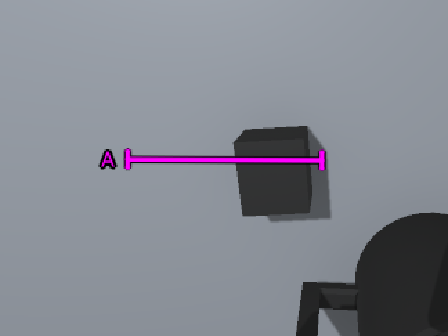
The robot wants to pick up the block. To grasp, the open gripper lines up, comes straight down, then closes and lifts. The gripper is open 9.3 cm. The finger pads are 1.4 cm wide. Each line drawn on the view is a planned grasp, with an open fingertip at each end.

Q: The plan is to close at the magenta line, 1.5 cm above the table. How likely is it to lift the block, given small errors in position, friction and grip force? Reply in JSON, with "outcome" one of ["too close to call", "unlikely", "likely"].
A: {"outcome": "likely"}
